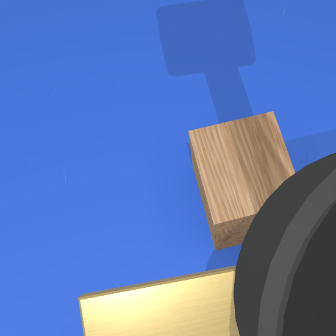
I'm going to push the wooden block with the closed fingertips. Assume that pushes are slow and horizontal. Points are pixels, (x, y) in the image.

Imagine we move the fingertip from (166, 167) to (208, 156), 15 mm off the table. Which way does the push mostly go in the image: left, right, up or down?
right

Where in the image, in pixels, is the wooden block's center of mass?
(243, 182)

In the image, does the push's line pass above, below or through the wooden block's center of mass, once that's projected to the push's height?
Above it

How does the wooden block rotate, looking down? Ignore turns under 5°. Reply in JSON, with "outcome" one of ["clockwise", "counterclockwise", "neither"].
{"outcome": "clockwise"}
